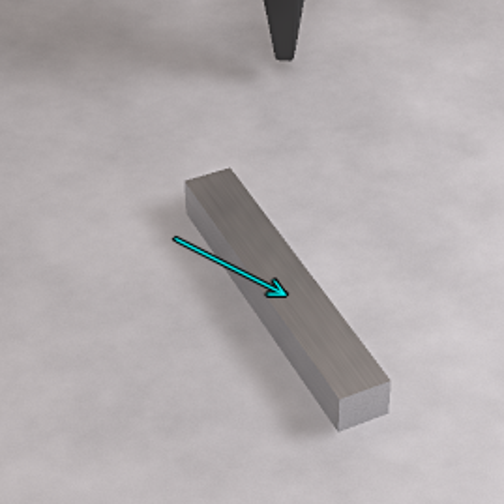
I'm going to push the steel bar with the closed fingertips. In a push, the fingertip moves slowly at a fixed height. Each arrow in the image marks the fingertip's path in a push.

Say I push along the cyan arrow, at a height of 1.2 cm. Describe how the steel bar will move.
It slides, and turns clockwise by about 15° (seen from above).
